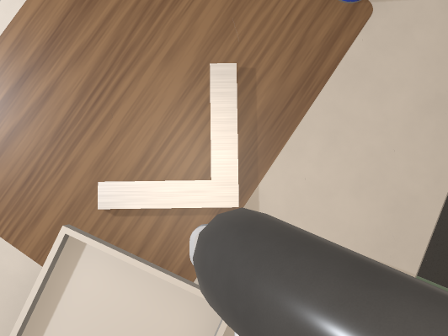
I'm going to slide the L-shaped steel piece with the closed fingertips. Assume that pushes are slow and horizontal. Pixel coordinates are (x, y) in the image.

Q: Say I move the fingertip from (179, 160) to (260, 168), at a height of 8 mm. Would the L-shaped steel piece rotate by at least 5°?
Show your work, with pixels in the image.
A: In the image, it goes mostly right.
The center of mass is at (194, 161).
The push's line passes through the center of mass.
Pushing right, through the center of mass, slides it with almost no turn.
Answer: No
